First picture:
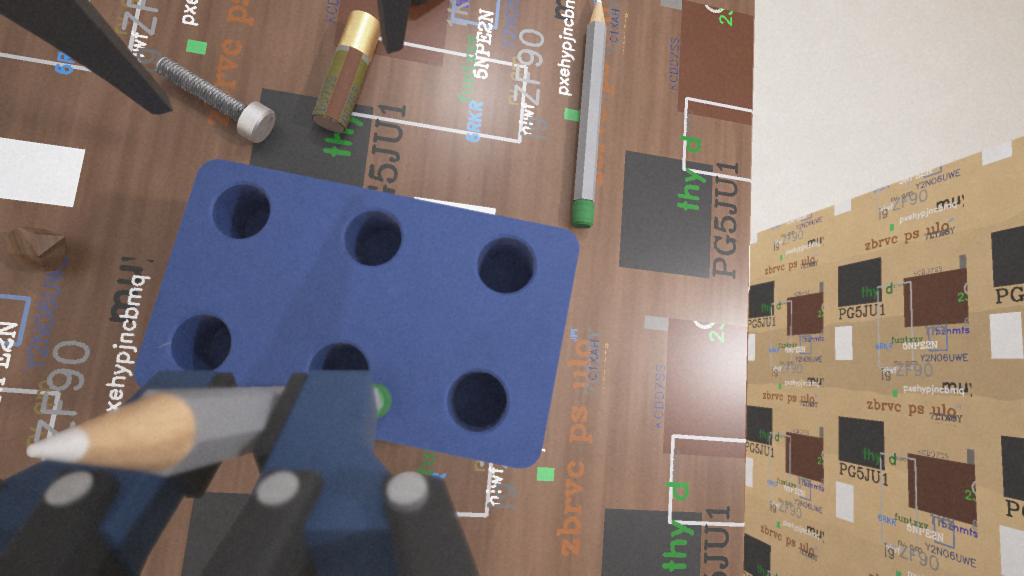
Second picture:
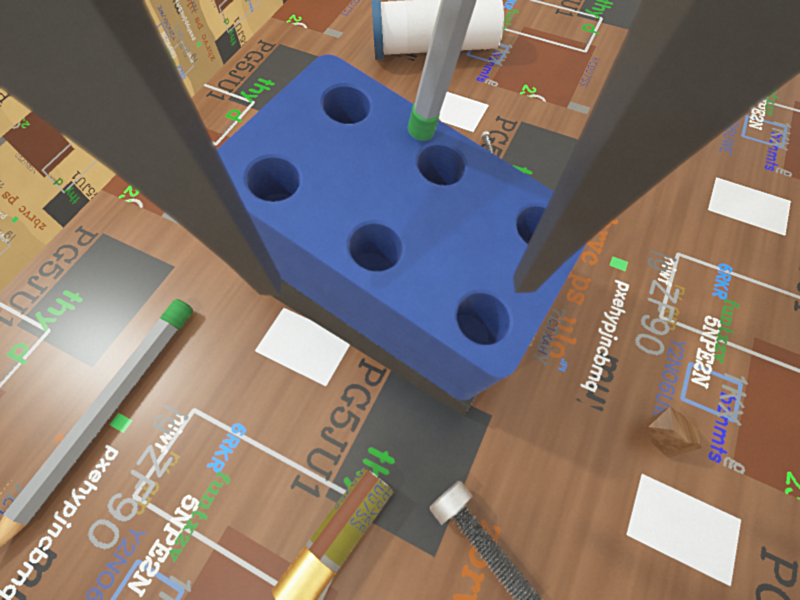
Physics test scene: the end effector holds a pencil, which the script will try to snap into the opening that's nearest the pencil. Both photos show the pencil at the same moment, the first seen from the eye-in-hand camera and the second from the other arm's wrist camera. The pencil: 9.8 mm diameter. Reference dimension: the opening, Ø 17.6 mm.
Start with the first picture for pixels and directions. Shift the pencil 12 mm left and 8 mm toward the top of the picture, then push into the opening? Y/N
Yes. It's already straight, so go ahead.
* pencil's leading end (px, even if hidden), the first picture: (375, 400)
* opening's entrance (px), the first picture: (337, 372)
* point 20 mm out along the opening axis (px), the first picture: (314, 370)
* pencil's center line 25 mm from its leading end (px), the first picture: (350, 404)
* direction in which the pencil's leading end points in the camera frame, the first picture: [0.00, 0.17, 0.99]
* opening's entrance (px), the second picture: (441, 163)
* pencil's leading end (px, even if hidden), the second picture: (420, 131)
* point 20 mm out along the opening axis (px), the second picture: (455, 124)
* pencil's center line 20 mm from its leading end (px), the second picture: (432, 88)
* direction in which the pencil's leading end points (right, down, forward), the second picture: [-0.16, 0.36, 0.92]
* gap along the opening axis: 2 mm
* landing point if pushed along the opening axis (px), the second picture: (419, 134)
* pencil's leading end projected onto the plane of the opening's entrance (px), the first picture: (376, 400)
